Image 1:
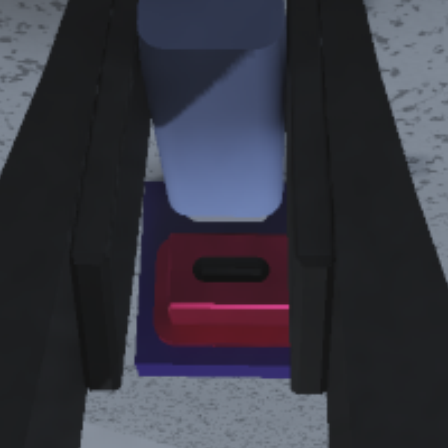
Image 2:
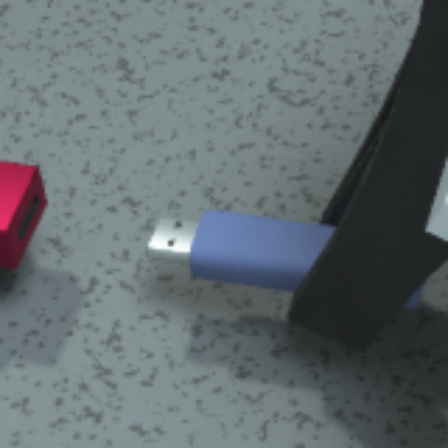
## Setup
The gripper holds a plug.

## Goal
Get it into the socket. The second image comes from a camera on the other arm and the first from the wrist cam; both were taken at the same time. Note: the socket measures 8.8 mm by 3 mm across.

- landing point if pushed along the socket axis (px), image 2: (28, 217)
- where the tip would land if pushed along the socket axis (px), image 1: (231, 269)

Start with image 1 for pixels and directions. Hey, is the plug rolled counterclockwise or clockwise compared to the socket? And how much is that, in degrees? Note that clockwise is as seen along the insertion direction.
0°

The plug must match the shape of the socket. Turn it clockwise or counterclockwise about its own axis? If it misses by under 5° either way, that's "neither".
neither
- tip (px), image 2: (154, 236)
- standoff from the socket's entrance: 20 mm
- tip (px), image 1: (227, 210)
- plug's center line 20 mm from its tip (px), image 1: (220, 131)
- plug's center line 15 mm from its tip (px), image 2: (250, 250)
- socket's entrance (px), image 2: (28, 217)
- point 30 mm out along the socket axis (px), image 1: (225, 174)
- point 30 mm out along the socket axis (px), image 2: (217, 245)
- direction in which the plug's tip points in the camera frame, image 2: [-0.98, -0.14, 0.16]

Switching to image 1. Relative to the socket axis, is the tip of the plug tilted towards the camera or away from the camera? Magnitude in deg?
0°
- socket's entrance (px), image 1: (231, 269)
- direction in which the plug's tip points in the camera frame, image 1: [0.03, 0.50, 0.87]

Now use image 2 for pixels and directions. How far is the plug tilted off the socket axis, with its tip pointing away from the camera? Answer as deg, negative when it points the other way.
0
